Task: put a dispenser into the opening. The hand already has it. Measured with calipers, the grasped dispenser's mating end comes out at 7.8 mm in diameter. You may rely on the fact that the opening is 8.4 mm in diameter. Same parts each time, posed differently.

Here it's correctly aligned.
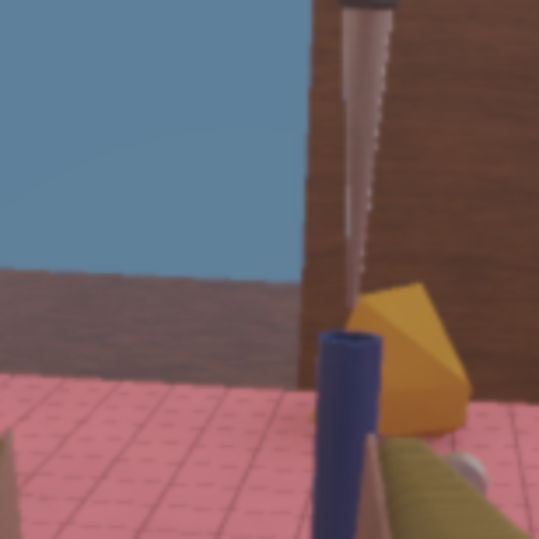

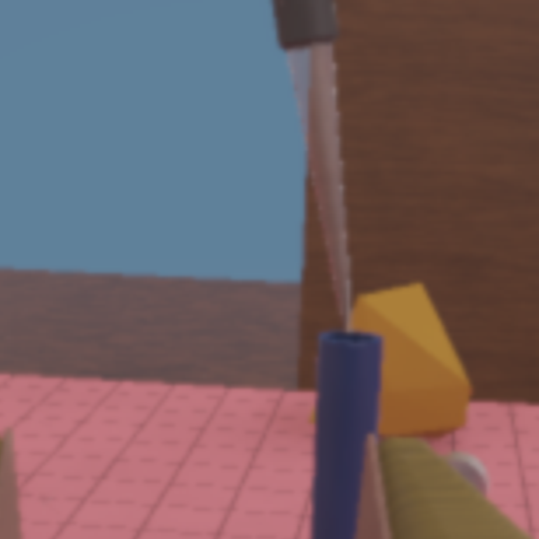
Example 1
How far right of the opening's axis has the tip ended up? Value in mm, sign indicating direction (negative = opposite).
-1

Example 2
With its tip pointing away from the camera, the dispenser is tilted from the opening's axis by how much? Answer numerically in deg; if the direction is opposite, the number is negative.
-4
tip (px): [348, 332]
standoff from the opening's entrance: 0 mm

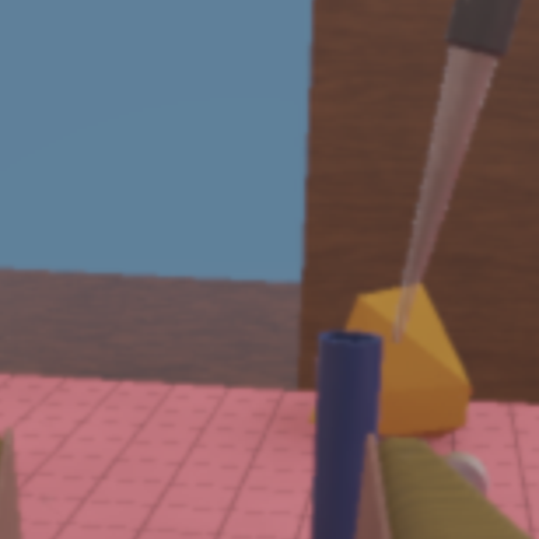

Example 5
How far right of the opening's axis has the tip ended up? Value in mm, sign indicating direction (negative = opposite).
8

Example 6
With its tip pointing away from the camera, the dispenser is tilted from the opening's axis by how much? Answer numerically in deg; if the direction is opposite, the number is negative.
-1
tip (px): [395, 341]
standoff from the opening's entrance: 0 mm

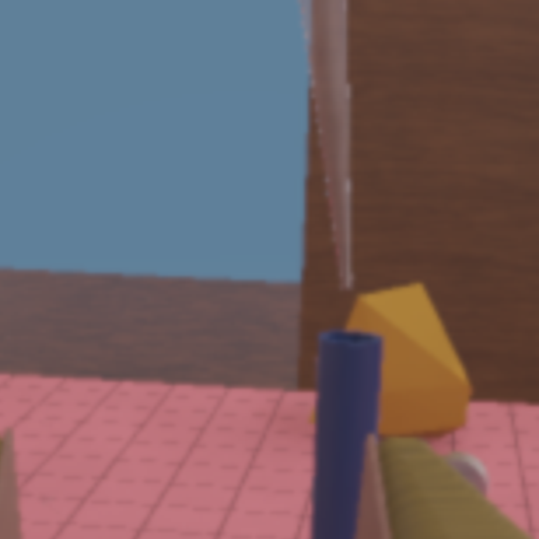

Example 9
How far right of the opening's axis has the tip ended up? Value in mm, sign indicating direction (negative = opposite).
-1

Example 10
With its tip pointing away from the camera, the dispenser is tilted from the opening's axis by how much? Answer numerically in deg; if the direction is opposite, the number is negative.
-3
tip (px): [346, 288]
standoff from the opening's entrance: 9 mm

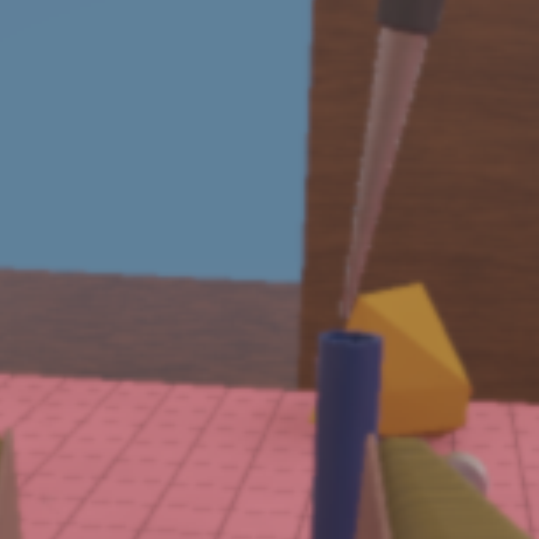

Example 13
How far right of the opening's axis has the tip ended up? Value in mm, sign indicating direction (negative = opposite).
-1

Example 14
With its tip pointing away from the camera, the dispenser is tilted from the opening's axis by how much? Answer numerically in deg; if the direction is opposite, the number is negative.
4
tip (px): [344, 316]
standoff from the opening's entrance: 3 mm

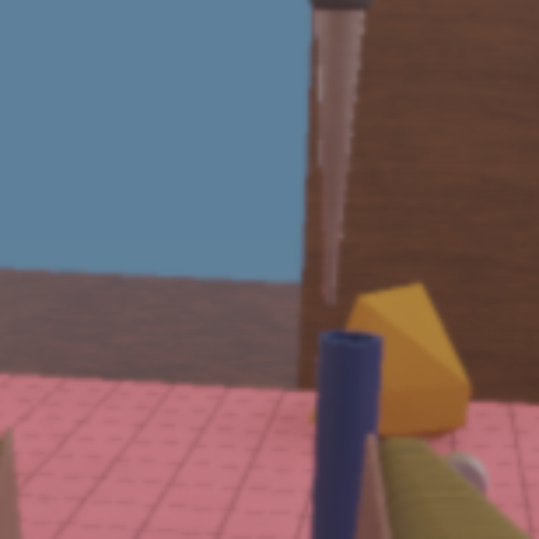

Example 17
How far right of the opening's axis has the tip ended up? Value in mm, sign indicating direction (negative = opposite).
-4

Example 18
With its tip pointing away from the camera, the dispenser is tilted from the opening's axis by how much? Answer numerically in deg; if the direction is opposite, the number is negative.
1
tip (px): [329, 304]
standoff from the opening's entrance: 5 mm

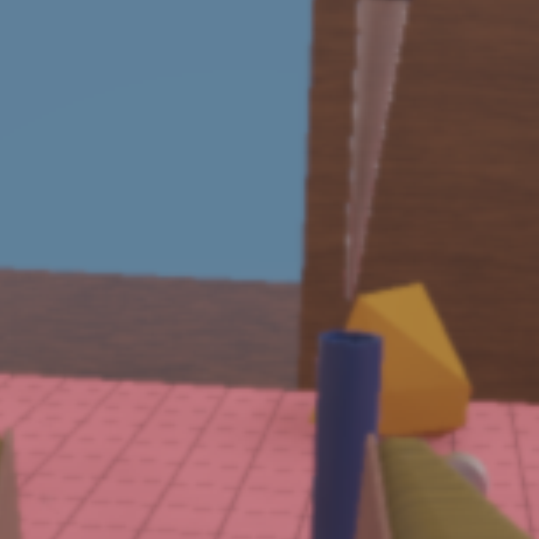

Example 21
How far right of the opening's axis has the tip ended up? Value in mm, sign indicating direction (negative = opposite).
-1

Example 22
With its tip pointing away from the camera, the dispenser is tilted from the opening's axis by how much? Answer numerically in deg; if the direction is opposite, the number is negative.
1
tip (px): [348, 298]
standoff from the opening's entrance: 7 mm

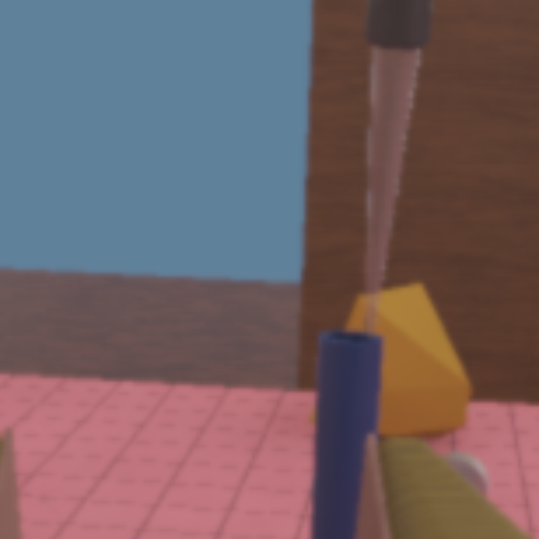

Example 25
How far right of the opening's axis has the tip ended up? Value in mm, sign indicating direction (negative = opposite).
3

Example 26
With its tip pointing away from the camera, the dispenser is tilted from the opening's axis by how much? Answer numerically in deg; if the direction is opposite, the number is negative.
6
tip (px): [368, 336]
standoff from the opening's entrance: 0 mm
